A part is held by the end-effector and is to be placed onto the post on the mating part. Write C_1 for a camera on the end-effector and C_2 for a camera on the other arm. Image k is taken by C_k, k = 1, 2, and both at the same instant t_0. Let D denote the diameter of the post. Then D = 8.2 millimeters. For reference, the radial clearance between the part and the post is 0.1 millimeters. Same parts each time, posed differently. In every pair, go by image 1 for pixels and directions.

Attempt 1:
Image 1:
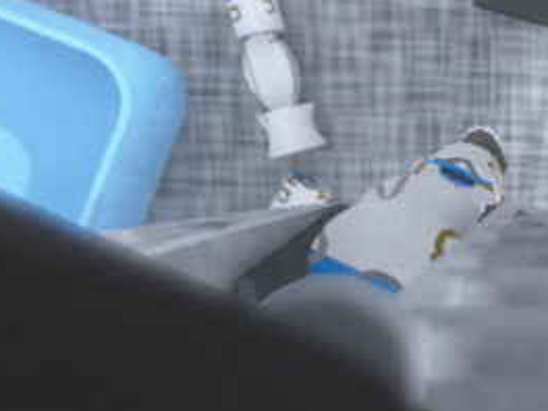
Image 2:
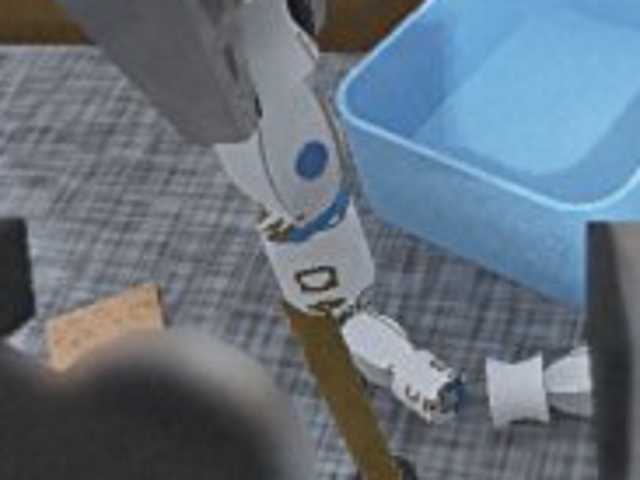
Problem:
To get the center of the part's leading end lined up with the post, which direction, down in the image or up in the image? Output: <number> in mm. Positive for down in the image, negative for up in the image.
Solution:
4

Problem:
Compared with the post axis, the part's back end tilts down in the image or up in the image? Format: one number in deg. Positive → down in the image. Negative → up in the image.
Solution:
4.8
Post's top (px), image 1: (484, 198)

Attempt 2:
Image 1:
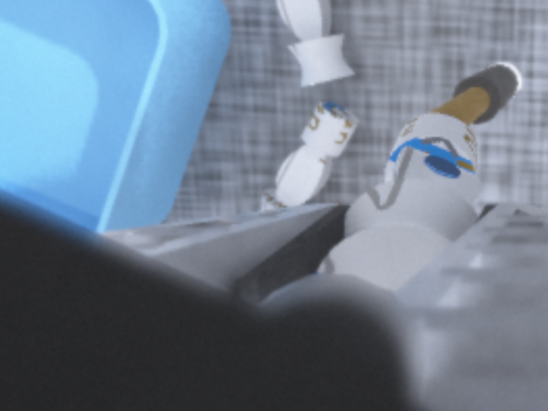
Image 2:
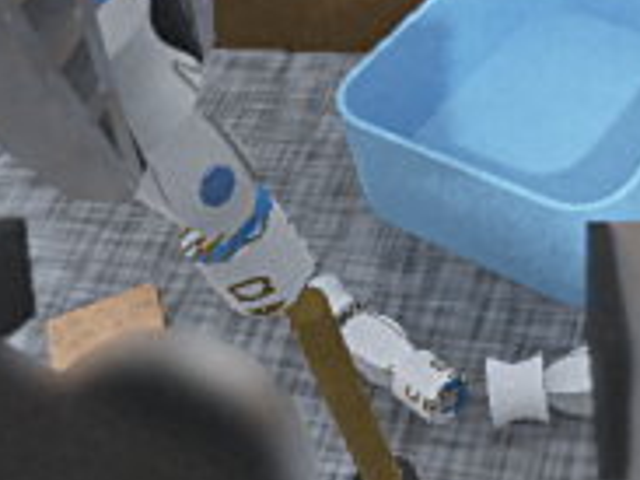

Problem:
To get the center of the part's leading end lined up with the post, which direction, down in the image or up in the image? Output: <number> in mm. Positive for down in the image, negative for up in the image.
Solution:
-3

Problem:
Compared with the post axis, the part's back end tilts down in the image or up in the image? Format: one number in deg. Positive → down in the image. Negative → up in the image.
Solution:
8.7
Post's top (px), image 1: (436, 130)

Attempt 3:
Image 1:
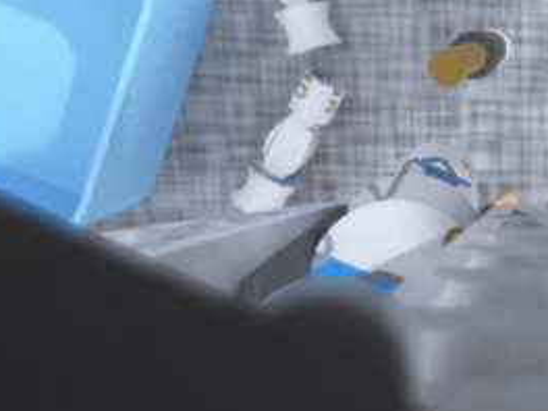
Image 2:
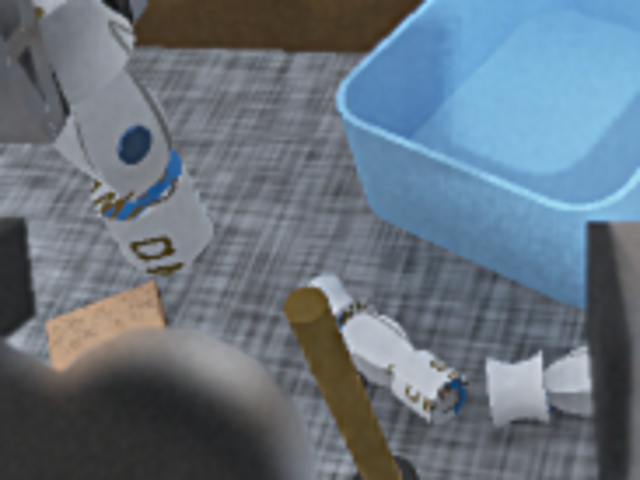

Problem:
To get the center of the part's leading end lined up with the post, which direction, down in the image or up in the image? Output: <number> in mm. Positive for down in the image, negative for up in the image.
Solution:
-23

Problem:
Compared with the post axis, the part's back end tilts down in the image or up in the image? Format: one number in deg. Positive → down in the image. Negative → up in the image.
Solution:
0.1
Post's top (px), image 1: (446, 67)

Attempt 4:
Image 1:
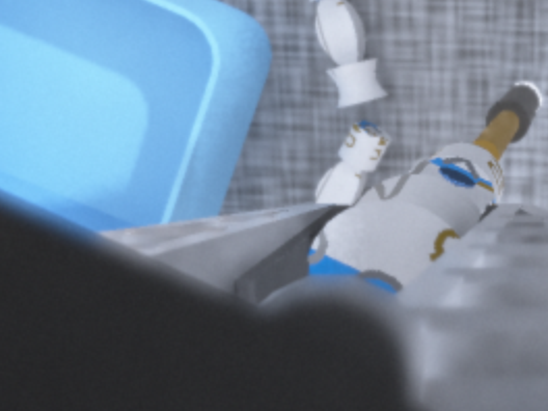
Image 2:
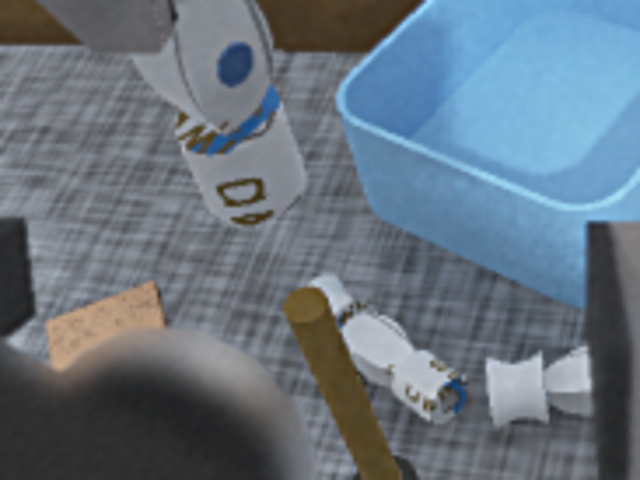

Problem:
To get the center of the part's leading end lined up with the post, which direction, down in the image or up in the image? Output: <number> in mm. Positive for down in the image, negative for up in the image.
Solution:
0

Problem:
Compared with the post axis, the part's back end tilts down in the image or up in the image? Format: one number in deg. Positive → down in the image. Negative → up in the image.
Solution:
0.0
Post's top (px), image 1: (482, 156)
